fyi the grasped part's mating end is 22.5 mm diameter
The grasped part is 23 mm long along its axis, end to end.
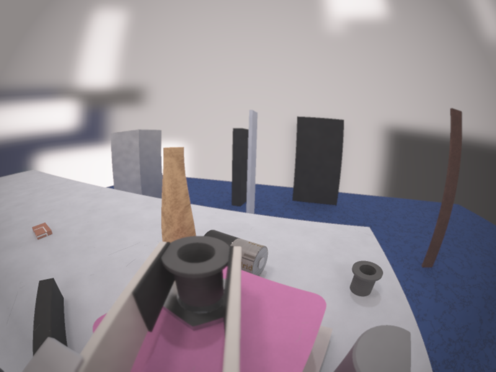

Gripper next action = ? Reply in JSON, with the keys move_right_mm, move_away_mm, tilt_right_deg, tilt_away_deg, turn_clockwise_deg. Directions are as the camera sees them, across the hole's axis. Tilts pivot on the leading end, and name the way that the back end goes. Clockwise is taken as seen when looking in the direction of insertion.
{"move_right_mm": 0.0, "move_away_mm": 0.0, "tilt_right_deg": 0, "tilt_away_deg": 0, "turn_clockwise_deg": 0}
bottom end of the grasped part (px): (200, 290)
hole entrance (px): (201, 295)
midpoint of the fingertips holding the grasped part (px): (200, 263)
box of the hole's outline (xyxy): [178, 280, 224, 312]
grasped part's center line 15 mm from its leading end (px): (197, 266)
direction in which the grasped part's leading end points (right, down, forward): [-0.03, 0.97, 0.22]

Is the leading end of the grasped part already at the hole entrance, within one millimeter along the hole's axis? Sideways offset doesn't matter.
no
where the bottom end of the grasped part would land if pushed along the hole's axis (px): (201, 295)
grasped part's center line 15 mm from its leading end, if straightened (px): (197, 266)
